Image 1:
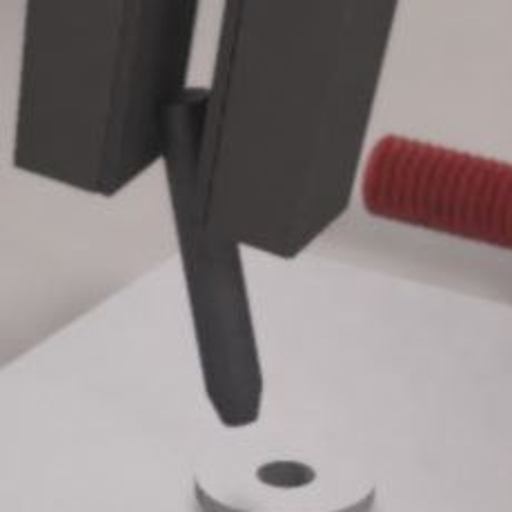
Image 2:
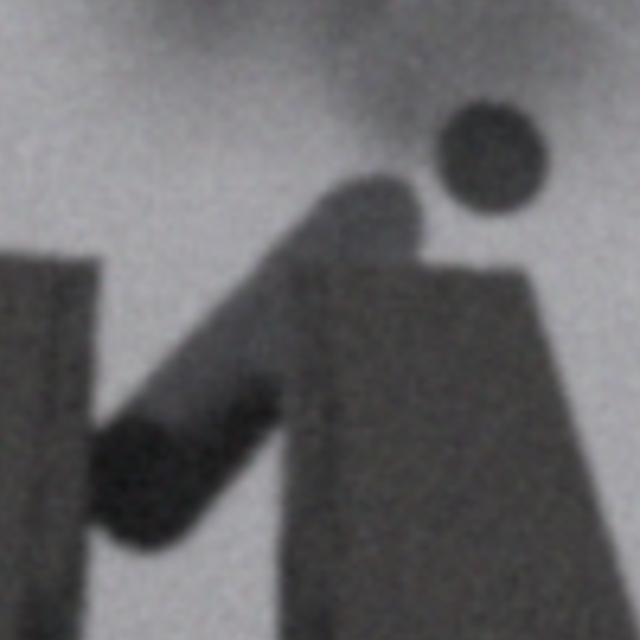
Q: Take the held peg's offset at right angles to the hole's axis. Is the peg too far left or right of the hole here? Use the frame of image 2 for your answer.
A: left
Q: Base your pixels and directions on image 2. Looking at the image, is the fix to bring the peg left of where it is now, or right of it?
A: The fix is to bring it right.
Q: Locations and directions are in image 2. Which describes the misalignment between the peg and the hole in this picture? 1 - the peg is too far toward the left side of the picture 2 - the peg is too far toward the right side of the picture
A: 1
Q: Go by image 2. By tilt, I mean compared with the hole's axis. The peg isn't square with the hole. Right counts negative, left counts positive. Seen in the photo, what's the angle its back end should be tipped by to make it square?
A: -12.0°
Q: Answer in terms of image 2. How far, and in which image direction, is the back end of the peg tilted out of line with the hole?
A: 12.0° to the left
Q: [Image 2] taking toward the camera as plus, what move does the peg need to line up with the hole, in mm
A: +1.7 mm
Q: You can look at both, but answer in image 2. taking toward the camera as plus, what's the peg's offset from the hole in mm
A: -1.7 mm
